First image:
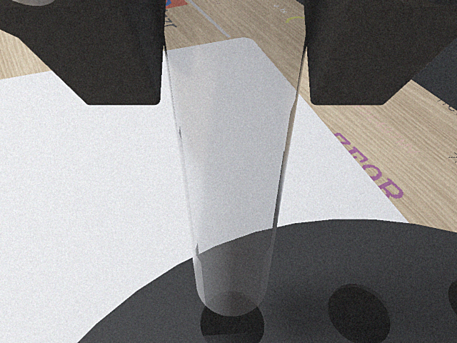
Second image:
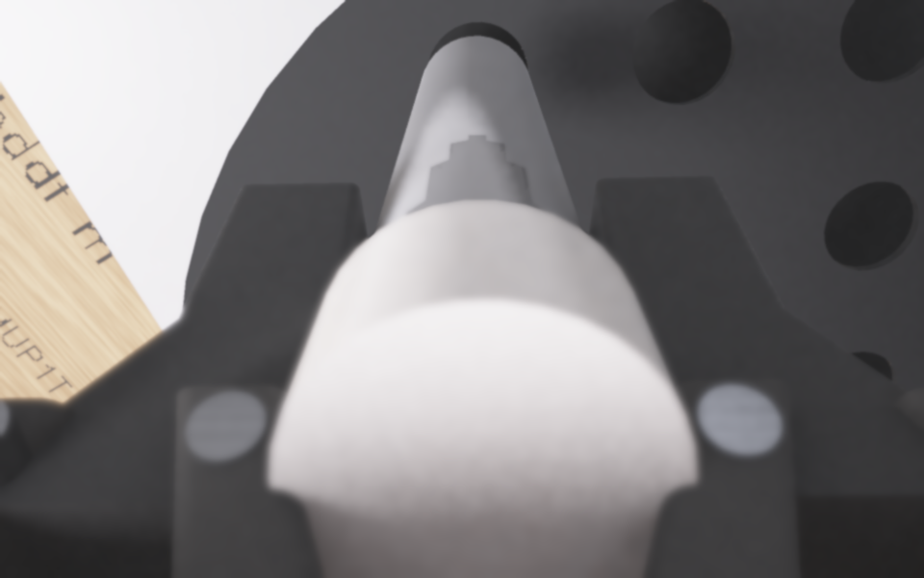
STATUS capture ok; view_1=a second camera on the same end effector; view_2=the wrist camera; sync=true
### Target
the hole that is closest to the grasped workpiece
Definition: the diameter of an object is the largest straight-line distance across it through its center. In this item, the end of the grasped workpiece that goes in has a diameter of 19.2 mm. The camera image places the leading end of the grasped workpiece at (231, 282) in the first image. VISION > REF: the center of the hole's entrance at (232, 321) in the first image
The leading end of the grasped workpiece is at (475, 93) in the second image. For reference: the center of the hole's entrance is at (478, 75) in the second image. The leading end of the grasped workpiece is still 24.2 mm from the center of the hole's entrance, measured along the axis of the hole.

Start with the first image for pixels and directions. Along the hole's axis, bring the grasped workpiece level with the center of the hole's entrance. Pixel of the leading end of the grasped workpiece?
(228, 319)
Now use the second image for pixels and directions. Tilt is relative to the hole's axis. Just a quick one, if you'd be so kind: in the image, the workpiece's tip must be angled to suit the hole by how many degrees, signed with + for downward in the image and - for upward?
+2.0°
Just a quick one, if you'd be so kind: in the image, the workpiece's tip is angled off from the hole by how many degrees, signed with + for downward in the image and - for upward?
-2.0°
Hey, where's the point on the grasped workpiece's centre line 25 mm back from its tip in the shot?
(476, 128)
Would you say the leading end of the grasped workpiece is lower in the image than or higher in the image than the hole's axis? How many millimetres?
0.6 mm higher
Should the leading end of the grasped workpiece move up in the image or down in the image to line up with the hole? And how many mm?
0.6 mm down
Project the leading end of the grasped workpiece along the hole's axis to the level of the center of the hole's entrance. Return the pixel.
(471, 72)
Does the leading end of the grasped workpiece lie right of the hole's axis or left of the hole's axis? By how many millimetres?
1.2 mm left
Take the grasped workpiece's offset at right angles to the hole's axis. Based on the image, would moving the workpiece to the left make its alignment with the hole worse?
Yes
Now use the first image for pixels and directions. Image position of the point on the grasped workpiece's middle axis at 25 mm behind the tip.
(232, 233)
